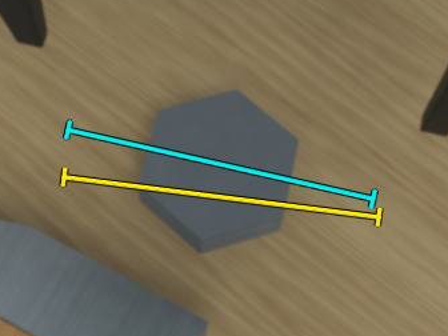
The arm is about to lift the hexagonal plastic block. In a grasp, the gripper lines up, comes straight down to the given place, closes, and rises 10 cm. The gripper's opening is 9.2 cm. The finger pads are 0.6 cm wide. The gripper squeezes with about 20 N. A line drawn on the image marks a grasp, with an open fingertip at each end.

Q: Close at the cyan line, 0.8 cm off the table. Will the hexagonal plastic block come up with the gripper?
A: Yes.
